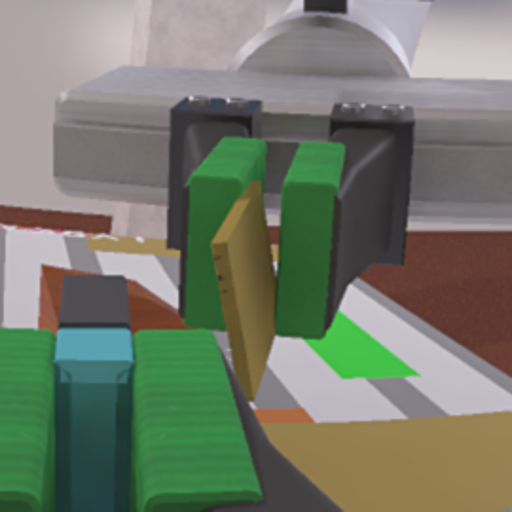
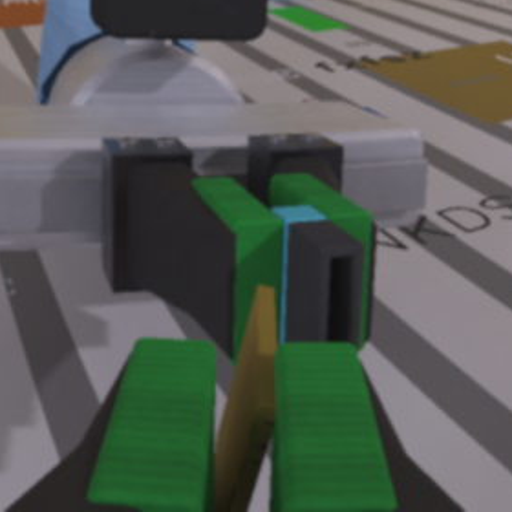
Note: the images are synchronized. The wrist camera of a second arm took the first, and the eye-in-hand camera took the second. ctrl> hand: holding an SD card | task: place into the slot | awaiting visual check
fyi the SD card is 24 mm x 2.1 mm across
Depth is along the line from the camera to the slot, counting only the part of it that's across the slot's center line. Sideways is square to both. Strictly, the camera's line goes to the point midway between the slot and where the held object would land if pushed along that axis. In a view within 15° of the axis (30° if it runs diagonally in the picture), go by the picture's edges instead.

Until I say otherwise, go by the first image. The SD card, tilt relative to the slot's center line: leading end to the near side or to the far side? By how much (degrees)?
Near side, 4 deg
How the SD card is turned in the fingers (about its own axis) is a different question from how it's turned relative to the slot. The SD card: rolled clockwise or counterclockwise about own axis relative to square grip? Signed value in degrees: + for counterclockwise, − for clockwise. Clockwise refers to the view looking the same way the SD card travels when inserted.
-12
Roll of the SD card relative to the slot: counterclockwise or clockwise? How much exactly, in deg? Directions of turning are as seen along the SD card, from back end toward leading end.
Clockwise, 12 deg
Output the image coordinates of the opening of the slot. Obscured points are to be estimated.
(93, 382)
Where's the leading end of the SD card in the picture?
(233, 326)
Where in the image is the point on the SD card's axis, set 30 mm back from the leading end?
(264, 253)
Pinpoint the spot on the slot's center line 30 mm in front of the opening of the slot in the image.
(94, 289)
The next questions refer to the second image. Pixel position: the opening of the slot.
(338, 335)
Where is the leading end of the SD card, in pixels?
(244, 364)
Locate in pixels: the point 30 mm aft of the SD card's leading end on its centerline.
(241, 489)
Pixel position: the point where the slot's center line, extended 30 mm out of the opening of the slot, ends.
(433, 425)
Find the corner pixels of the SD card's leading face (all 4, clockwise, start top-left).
(258, 284), (273, 287), (231, 437), (216, 434)
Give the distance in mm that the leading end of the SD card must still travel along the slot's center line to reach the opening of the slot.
10.7 mm
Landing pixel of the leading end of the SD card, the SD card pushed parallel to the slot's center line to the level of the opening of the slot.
(222, 333)
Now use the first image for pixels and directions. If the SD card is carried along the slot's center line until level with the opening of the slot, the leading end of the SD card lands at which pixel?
(245, 362)
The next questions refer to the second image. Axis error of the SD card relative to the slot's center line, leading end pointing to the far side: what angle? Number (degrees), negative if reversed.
11
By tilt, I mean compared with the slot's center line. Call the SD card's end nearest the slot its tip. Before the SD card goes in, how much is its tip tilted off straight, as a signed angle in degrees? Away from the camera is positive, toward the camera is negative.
+11°
